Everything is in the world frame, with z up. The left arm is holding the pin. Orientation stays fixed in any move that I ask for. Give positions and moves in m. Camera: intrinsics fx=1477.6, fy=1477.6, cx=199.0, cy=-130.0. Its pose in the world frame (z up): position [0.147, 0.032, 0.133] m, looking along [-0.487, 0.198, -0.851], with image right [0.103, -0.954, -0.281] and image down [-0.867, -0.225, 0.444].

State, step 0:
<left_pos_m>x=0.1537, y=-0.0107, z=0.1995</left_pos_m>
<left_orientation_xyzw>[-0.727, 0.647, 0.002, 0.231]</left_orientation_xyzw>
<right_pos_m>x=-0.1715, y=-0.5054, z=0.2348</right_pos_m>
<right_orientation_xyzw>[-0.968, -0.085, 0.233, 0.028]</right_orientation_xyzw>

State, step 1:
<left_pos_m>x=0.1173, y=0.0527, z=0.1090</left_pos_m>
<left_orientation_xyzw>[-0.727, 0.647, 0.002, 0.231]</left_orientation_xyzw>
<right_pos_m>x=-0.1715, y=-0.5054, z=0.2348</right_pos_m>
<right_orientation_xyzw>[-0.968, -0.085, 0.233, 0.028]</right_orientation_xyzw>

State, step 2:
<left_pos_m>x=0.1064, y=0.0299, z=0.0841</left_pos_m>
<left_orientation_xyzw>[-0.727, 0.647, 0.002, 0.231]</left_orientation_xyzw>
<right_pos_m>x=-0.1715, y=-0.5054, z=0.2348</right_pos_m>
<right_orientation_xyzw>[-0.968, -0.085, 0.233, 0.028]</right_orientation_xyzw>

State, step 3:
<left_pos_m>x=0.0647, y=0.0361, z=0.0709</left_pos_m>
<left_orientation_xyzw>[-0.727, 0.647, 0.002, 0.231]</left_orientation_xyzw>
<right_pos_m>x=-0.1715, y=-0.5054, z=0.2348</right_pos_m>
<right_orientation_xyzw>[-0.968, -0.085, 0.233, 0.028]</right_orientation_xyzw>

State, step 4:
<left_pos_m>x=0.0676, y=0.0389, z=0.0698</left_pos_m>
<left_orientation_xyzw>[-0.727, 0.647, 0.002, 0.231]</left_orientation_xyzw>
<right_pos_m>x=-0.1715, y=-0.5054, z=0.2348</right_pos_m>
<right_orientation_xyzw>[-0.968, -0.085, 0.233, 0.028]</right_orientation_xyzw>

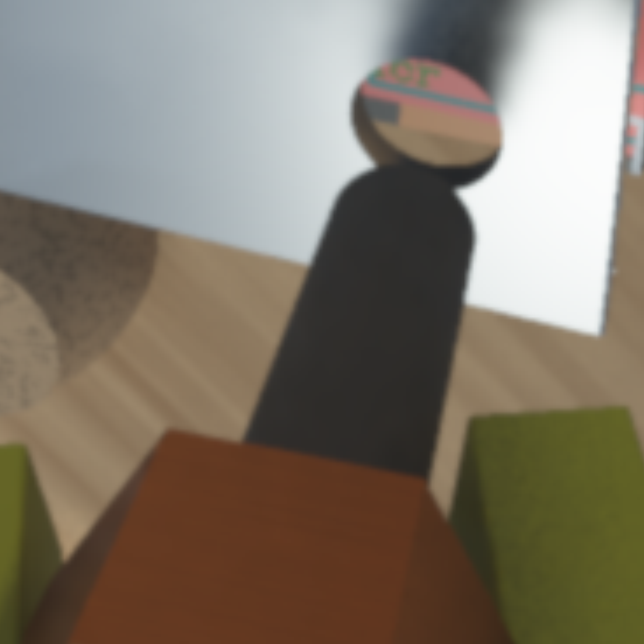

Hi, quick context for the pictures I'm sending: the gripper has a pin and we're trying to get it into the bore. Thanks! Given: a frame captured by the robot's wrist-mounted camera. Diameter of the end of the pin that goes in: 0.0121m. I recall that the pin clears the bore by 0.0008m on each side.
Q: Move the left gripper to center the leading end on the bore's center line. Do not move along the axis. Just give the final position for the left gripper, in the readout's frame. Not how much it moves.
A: x=0.0713, y=0.0399, z=0.0698
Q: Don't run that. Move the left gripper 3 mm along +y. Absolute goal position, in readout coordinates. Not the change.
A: x=0.0676, y=0.0419, z=0.0698
